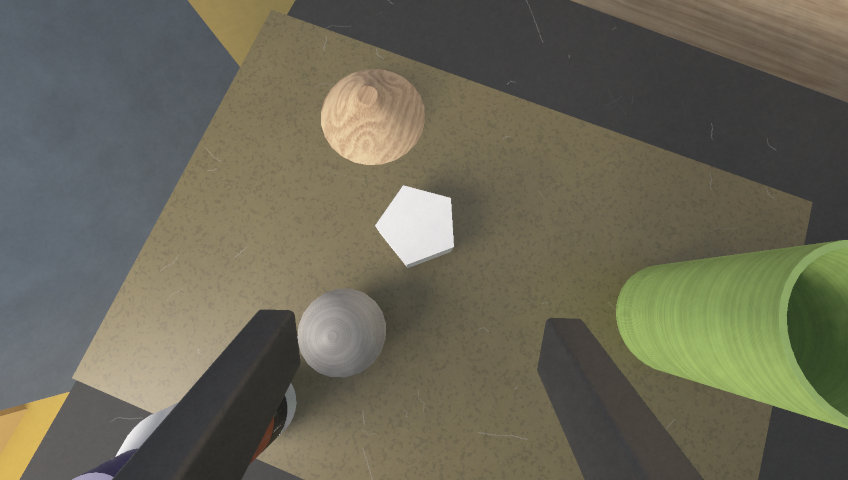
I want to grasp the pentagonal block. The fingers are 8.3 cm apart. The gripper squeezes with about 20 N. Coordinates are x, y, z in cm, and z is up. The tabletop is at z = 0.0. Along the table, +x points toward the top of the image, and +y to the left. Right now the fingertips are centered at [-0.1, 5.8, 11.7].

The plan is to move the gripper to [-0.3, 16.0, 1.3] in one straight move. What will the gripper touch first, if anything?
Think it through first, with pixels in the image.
Path of the gripper's tip: [419, 339] to [263, 322]
Height above the table: 11.7 cm to 1.3 cm
After 7.2 cm, a finger hits the bottle at [98, 472].
Answer: The bottle

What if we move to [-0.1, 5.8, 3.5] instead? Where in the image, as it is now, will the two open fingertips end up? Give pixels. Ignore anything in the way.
[349, 320] and [490, 324]

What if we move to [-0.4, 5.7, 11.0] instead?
[309, 341] and [534, 348]

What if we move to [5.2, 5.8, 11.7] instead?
[308, 188] and [531, 195]

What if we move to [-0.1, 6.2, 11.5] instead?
[290, 335] and [525, 342]
